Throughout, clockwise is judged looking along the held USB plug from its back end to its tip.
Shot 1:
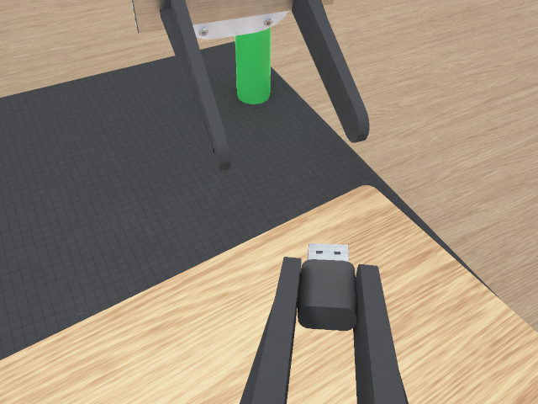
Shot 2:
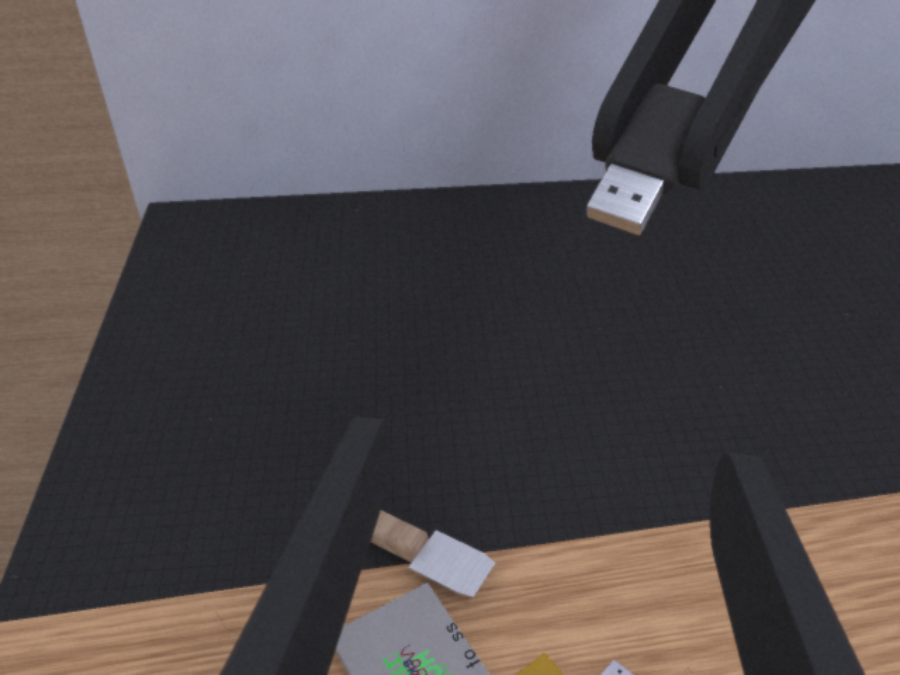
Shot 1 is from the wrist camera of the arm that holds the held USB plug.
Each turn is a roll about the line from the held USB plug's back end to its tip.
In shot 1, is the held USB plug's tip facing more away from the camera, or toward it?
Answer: away
